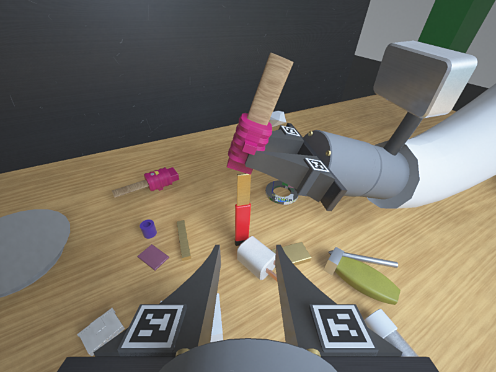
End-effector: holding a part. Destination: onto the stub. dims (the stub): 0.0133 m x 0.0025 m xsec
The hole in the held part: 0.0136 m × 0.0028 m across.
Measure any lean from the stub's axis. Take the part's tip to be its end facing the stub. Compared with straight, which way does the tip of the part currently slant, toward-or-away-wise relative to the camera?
Toward the camera
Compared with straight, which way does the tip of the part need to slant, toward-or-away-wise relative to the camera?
Away from the camera
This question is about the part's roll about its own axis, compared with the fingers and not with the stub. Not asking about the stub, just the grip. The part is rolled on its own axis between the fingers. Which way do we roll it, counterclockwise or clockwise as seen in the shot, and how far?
Counterclockwise, 17°
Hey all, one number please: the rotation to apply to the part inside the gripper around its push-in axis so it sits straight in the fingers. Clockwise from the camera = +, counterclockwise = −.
-17°
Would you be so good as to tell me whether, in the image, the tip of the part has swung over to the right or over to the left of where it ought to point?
It has swung 17° over to the left.
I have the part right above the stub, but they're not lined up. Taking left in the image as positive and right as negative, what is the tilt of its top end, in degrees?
-17°
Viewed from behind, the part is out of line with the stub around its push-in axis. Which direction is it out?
Clockwise
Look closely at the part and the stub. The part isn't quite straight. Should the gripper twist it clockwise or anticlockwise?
anticlockwise
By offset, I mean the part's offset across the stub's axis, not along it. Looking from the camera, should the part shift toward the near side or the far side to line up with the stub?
Far side
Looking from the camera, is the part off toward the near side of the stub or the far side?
Near side
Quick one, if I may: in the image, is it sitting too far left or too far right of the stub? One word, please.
left
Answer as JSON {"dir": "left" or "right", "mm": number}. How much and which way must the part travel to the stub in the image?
{"dir": "right", "mm": 4.7}
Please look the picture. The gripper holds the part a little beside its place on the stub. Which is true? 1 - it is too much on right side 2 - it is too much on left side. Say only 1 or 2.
2
